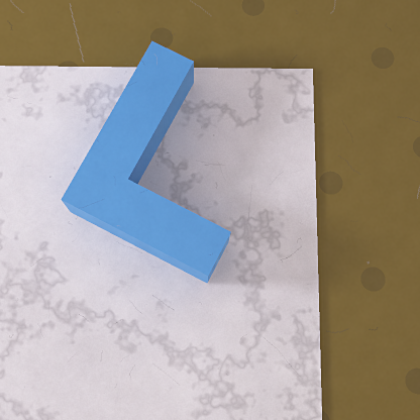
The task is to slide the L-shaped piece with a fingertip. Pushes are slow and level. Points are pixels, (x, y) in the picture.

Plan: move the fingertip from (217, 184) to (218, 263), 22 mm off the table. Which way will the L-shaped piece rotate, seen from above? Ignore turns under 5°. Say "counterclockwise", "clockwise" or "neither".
clockwise
